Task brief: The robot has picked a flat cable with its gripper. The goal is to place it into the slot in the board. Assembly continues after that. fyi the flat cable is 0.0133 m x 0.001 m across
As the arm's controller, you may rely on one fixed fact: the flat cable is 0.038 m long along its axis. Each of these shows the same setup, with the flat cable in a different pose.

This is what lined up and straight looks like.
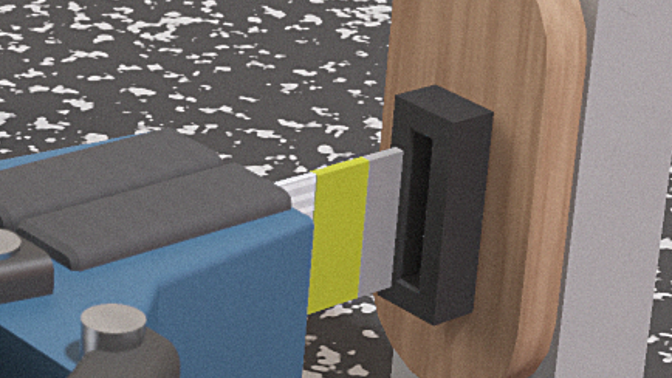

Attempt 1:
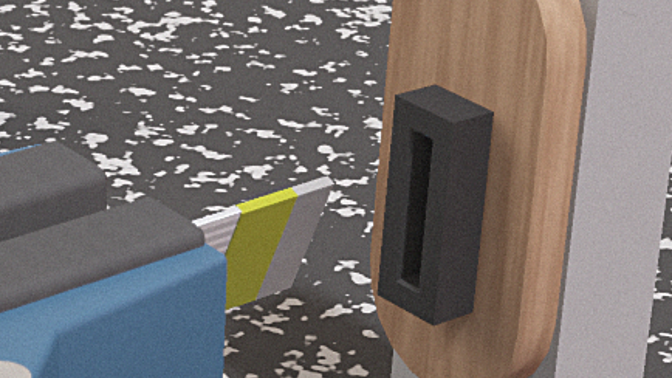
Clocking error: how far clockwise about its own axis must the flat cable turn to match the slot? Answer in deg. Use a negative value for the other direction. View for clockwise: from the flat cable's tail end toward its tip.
-23
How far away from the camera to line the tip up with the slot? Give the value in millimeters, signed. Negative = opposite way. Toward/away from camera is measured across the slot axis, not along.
-2.5
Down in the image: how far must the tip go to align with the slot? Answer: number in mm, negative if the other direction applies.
0.9
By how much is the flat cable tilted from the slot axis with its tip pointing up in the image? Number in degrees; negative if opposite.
1
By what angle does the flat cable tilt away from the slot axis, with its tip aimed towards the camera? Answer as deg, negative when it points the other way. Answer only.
2
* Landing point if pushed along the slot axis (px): (394, 206)
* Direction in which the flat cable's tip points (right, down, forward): [0.71, -0.21, 0.67]
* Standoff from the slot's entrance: 10.2 mm

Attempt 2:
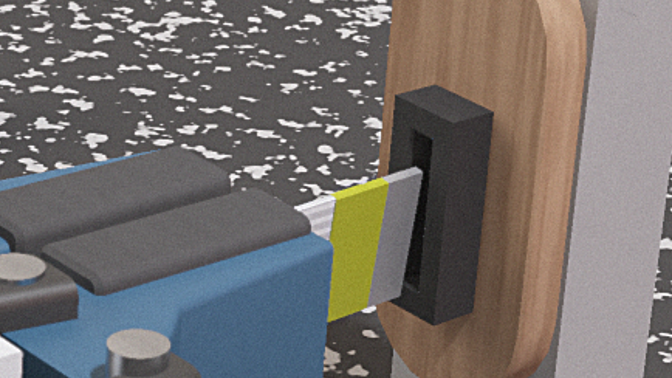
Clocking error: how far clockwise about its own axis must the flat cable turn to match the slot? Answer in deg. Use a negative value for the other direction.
-8
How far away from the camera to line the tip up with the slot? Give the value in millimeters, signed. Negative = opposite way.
-1.3
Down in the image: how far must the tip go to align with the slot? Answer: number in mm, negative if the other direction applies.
-1.6
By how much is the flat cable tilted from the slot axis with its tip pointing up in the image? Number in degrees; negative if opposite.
1
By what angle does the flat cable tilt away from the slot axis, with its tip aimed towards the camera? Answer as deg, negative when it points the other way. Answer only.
2
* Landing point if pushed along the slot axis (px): (410, 231)
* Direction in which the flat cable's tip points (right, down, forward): [0.71, -0.20, 0.68]
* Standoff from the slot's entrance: 0.4 mm

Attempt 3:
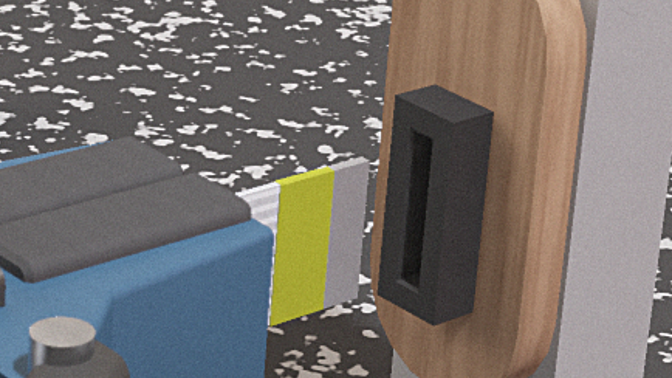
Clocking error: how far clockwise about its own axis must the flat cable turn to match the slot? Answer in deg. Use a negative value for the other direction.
0
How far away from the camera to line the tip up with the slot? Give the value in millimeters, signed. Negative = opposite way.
0.0
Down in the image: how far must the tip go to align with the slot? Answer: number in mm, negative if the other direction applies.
0.0
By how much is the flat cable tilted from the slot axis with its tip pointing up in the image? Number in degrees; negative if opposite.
0
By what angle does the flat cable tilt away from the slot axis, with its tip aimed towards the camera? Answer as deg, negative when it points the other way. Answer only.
0
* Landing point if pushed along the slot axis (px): (414, 211)
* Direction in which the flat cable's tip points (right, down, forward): [0.70, -0.17, 0.70]
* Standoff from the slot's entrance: 6.6 mm

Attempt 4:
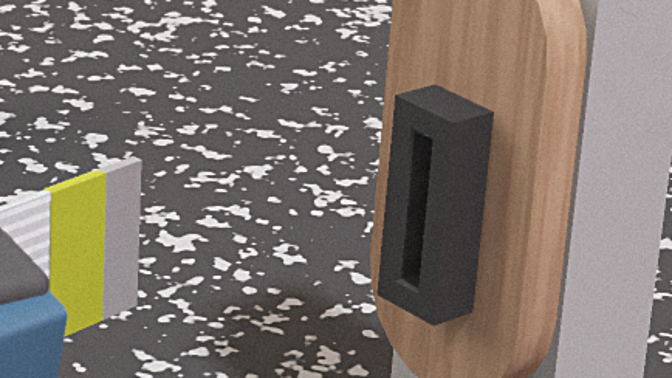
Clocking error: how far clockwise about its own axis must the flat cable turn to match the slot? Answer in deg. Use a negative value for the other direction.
1
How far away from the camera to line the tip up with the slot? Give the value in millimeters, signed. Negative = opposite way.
-2.5
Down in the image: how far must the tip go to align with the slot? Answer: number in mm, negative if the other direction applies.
5.2
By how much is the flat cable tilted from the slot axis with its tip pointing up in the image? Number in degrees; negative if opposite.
4
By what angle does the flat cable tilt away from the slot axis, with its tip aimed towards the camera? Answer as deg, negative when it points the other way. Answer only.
-6
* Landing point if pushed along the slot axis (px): (381, 161)
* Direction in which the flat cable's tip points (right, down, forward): [0.59, -0.22, 0.77]
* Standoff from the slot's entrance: 27.7 mm

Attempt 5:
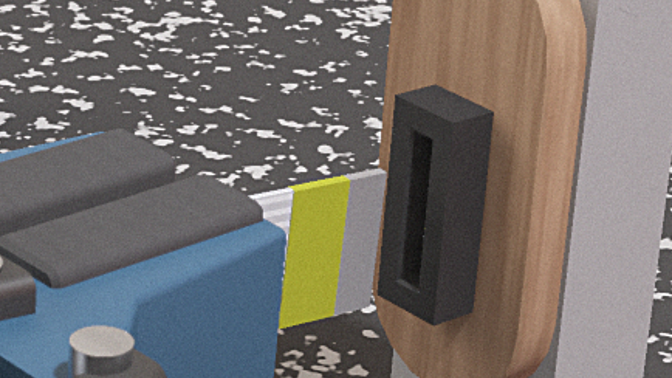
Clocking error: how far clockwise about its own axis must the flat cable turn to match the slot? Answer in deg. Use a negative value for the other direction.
-1
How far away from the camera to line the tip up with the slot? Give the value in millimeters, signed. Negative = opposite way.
-1.9
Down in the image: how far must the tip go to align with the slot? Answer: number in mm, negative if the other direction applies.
-1.3
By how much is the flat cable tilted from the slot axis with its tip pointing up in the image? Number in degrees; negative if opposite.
-4
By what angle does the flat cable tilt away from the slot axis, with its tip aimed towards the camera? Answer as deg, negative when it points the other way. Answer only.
3
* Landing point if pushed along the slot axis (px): (405, 228)
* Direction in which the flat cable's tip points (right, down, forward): [0.75, -0.13, 0.65]
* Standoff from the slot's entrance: 3.7 mm

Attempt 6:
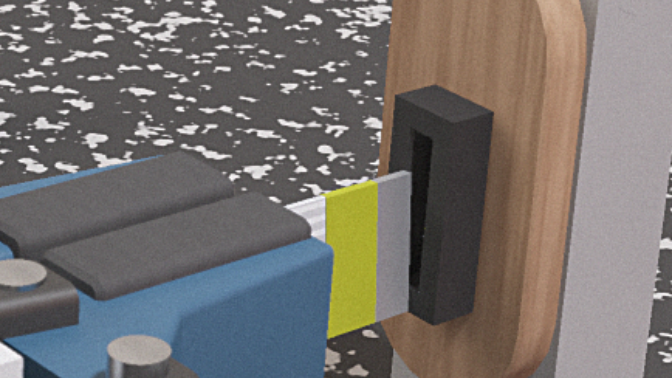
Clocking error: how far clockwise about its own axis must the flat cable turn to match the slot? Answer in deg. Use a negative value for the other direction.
5
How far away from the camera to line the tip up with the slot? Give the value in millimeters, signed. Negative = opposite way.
-2.2
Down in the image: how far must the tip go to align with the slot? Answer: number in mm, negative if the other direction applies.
-2.4
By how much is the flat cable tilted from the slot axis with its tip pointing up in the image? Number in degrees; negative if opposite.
0
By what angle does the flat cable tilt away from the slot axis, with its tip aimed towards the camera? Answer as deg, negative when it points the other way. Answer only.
0
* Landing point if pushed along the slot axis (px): (407, 240)
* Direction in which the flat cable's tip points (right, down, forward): [0.69, -0.18, 0.70]
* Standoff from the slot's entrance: 0.1 mm

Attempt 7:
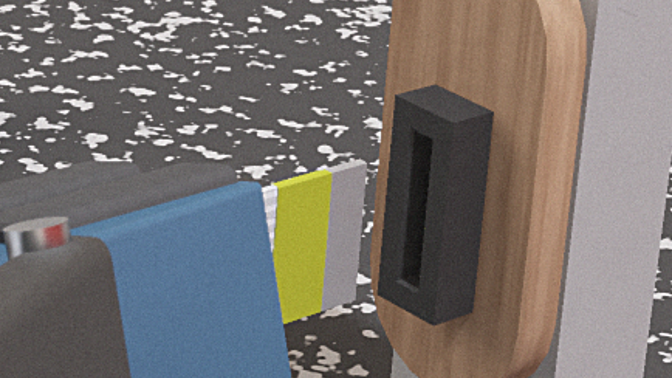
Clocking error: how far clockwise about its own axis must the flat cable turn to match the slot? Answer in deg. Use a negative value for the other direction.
0
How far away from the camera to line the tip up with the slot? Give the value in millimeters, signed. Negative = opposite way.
0.2
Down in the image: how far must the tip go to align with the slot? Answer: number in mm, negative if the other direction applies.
-0.1
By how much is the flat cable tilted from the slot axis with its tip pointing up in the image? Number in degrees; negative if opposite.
0
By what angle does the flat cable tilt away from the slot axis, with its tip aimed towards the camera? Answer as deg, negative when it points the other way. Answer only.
0
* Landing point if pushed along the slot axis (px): (415, 212)
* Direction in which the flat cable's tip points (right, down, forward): [0.69, -0.18, 0.70]
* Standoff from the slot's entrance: 7.0 mm
